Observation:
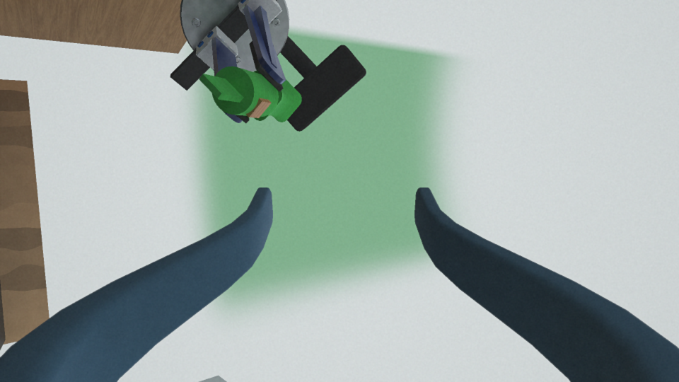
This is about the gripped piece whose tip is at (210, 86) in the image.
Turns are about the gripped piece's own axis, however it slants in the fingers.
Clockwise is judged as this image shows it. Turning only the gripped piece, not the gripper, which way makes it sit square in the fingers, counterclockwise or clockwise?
Clockwise
